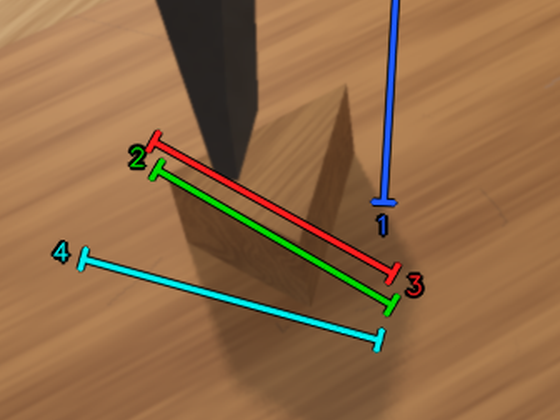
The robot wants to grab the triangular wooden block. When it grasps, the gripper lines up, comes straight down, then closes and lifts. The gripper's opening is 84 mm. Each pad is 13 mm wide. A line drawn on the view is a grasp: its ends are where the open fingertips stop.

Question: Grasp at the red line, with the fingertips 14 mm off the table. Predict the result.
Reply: It's held firmly, and lifts cleanly.
